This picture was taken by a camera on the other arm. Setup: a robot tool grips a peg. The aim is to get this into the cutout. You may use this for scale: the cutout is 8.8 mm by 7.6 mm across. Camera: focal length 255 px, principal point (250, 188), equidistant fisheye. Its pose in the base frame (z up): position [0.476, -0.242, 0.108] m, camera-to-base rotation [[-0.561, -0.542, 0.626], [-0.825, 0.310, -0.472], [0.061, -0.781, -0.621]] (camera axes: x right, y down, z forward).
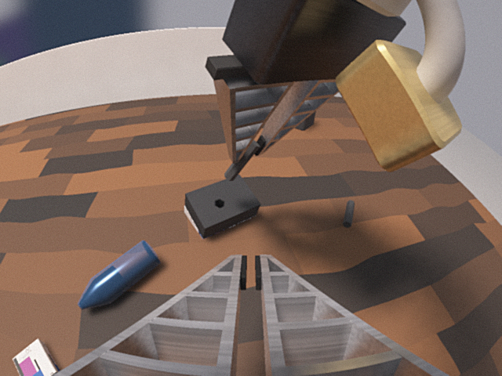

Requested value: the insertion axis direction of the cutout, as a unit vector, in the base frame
[0.29, 0.00, -0.96]
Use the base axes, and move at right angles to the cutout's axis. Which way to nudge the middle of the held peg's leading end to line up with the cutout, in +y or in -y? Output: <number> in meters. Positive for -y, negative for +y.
-0.0041
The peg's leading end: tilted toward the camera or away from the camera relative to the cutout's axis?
Toward
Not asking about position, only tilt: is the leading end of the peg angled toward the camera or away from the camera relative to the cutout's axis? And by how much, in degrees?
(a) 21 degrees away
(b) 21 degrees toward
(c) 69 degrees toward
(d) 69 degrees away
b
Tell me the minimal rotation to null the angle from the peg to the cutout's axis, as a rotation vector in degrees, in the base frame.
[-28, -2, -8]
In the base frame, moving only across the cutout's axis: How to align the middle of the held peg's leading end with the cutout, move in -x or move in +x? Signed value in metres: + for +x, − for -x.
-0.0022
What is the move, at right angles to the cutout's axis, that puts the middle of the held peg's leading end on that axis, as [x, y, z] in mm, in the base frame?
[-2.2, 4.1, -0.6]
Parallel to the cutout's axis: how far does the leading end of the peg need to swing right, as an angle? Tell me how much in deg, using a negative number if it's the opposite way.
+21
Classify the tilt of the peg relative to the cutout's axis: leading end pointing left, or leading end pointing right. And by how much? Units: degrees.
21 degrees left
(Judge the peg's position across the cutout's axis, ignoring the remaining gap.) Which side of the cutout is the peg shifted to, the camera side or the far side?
The far side, 4.4 mm.
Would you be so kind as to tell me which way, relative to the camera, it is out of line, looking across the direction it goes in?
Away from the camera
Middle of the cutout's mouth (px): (219, 203)
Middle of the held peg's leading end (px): (228, 177)
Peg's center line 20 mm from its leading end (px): (244, 157)
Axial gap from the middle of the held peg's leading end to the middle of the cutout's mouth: 0.0292 m
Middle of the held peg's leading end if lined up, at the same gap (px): (225, 181)
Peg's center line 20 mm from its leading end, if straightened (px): (233, 158)
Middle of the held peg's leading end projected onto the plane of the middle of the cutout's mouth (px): (223, 199)
